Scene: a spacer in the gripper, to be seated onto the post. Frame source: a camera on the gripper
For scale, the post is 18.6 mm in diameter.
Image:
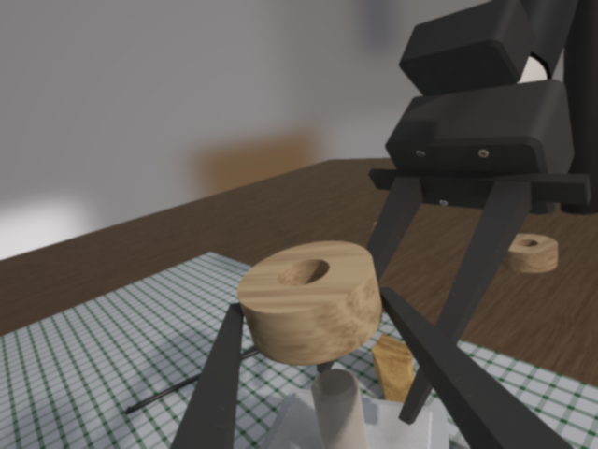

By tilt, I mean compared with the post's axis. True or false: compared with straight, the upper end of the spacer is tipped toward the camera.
True

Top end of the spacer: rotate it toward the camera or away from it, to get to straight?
Away

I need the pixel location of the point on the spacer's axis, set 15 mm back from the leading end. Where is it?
(307, 284)

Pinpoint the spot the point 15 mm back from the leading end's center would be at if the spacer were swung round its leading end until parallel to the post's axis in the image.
(310, 283)

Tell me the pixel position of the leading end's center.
(316, 318)

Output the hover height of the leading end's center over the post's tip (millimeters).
25.5

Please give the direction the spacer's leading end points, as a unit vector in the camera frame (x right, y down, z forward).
[0.25, 0.91, 0.32]

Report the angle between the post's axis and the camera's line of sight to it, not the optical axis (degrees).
50

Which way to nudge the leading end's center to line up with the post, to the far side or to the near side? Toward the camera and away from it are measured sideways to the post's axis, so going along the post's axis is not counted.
Near side

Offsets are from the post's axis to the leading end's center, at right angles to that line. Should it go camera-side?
Yes.

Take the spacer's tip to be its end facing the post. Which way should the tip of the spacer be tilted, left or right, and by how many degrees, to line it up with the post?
Left, 5 degrees

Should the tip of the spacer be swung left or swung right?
It should be swung left.

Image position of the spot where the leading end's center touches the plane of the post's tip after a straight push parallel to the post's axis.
(326, 374)
